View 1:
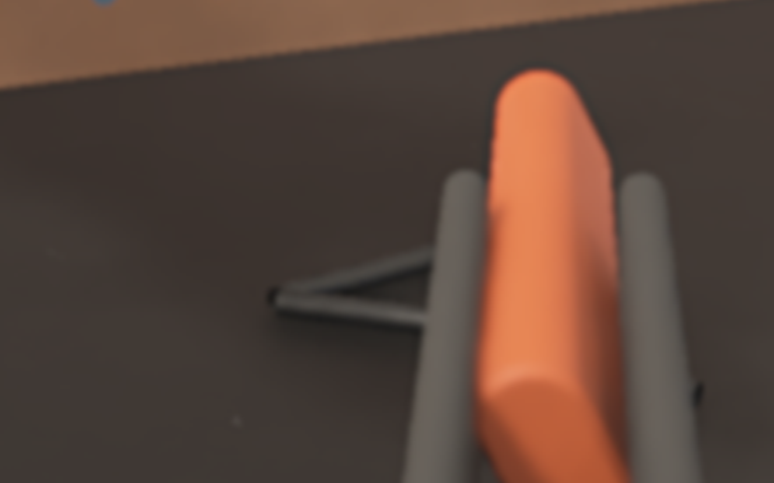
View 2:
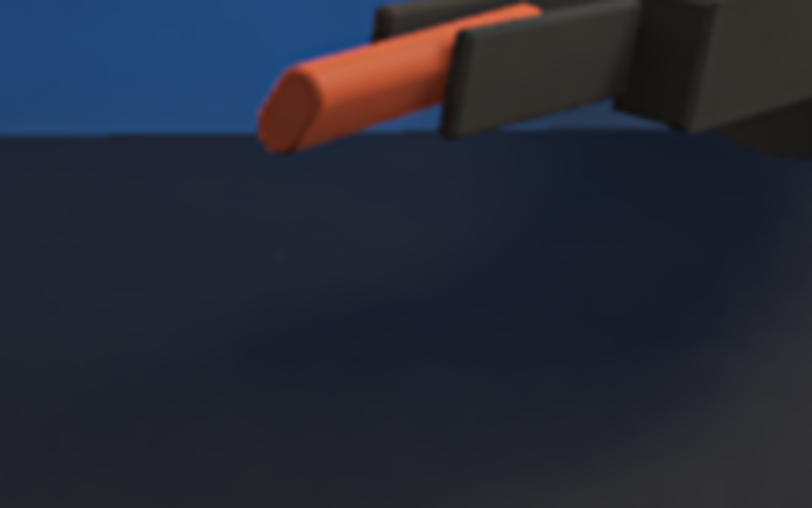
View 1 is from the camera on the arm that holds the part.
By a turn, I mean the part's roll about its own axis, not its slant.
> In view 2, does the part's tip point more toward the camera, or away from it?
Toward
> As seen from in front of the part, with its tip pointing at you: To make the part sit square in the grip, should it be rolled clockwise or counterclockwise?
Counterclockwise
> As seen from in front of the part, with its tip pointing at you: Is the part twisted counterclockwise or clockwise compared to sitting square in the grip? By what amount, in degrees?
Clockwise, 27°
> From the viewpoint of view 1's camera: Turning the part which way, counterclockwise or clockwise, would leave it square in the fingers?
Clockwise
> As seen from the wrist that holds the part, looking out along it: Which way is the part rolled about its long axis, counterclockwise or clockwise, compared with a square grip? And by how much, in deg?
Counterclockwise, 27°
